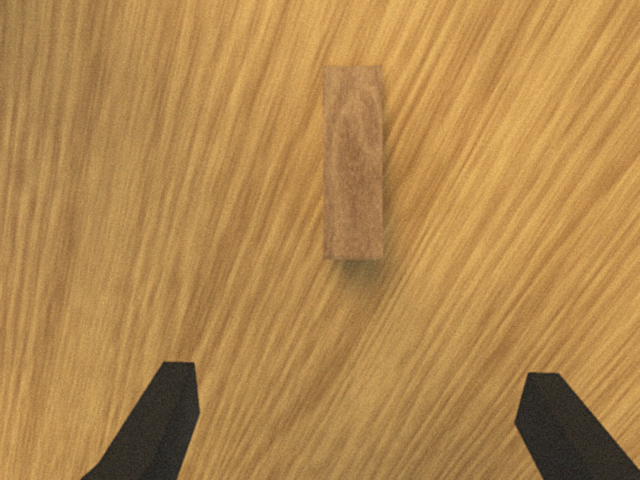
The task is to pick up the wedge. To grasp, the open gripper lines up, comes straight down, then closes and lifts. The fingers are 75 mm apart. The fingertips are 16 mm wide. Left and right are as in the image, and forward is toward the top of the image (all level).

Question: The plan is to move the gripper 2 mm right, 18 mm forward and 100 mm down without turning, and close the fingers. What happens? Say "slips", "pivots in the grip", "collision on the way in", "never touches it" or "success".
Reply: never touches it

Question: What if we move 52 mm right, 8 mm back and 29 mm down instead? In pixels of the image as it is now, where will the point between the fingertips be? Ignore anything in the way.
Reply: (525, 346)

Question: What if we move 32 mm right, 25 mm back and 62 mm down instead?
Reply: (428, 329)
